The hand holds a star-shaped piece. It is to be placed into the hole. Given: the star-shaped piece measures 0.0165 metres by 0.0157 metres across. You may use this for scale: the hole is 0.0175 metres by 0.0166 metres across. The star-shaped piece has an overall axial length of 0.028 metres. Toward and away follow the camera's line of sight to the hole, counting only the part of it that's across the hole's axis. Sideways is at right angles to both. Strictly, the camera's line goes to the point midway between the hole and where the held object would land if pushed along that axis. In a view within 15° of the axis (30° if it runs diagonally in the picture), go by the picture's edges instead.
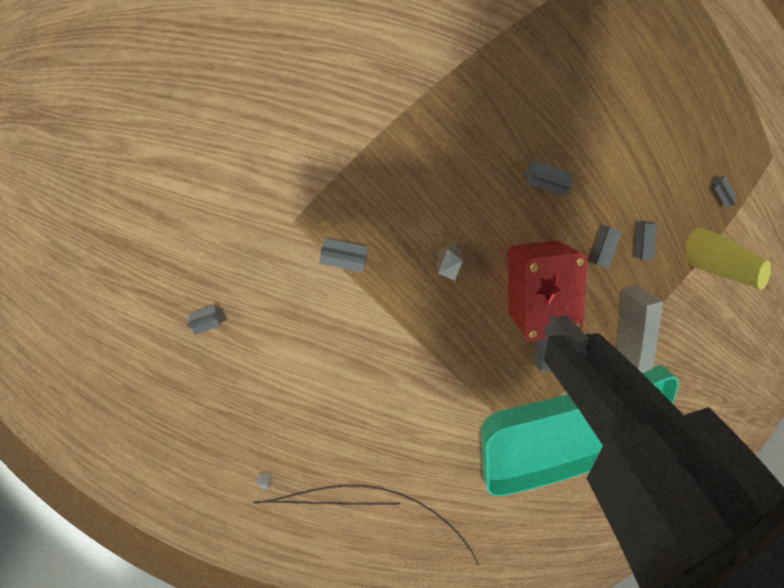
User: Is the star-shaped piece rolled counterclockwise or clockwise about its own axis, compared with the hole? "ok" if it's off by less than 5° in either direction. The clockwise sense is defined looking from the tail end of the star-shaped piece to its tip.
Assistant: Clockwise
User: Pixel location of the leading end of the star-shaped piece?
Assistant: (556, 325)
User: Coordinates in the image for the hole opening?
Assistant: (549, 288)
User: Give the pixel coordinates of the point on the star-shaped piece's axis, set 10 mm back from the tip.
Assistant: (563, 333)
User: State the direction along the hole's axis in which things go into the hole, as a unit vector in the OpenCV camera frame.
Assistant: [0.01, -0.35, 0.94]
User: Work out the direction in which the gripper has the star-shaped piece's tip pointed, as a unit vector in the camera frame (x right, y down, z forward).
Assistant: [0.04, -0.37, 0.93]
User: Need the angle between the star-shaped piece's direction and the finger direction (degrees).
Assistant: 2°
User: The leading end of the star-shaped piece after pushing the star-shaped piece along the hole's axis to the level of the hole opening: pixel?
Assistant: (542, 310)
